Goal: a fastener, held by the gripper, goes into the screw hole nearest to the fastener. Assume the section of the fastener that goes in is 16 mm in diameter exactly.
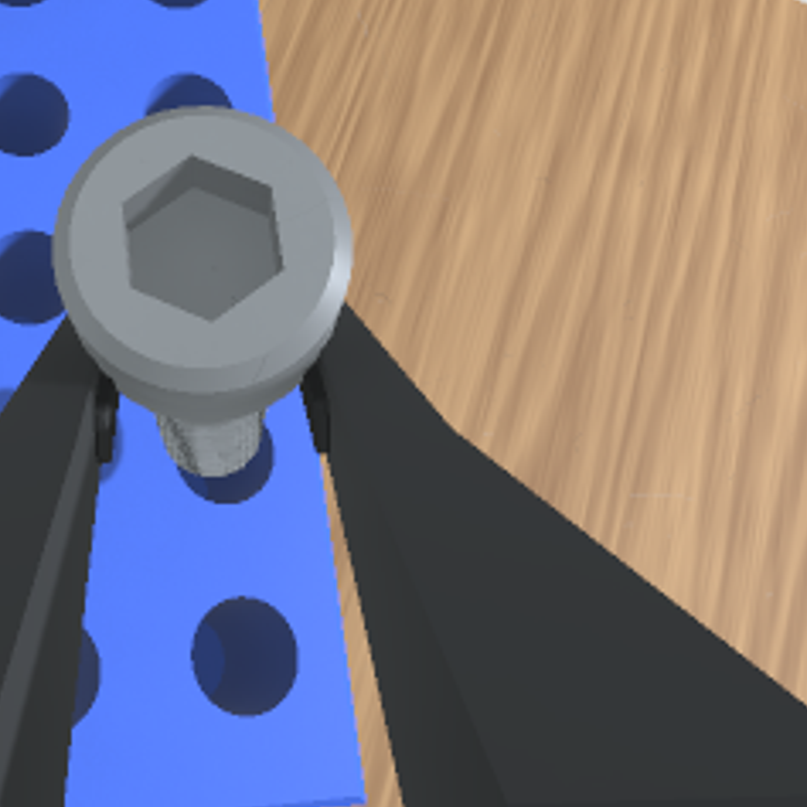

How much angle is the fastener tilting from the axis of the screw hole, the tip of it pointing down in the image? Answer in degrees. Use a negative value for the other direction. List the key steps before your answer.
Tip at (211, 426)
50 mm back along its center line: (207, 353)
If it were straight, that would be at (299, 342)
The difference has a component of 11.7 px down in the image
At about 8.53 px/mm, that's 11.7 / 8.53 = 1.4 mm
Its back end leans asin(1.4 / 50) = 2° that way, so its tip points up in the image
Final answer: -2
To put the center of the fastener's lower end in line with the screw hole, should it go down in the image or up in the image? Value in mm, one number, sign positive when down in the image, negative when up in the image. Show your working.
Tip at (211, 426), screw hole at (224, 451)
Gap along the axis ≈ 14.0 mm
Pushed straight in, it lands at (194, 442)
Its miss has a component of 7.9 px up in the image
Scale that way ≈ 6.16 px/mm
Offset = 7.9 / 6.16 = 1.3 mm
Final answer: +1.3
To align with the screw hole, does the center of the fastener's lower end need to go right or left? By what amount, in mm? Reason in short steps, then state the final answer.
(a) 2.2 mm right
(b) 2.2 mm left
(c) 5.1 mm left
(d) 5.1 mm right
Tip at (211, 426), screw hole at (224, 451)
Gap along the axis ≈ 14.0 mm
Pushed straight in, it lands at (194, 442)
Its miss has a component of 30.2 px left
Scale that way ≈ 5.94 px/mm
Offset = 30.2 / 5.94 = 5.1 mm
Final answer: d
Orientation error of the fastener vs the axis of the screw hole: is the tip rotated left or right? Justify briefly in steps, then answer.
Tip at (211, 426)
50 mm back along its center line: (207, 353)
If it were straight, that would be at (299, 342)
The difference has a component of 90.5 px left
At about 8.47 px/mm, that's 90.5 / 8.47 = 10.7 mm
Its back end leans asin(10.7 / 50) = 12° that way, so its tip points right
Final answer: right
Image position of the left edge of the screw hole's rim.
(173, 449)
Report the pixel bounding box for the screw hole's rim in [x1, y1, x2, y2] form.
[173, 400, 274, 504]
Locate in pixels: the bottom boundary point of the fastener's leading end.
(212, 474)
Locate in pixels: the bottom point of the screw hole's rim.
(225, 504)
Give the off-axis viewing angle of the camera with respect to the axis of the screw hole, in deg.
16
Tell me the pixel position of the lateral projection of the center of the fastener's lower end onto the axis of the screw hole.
(243, 435)
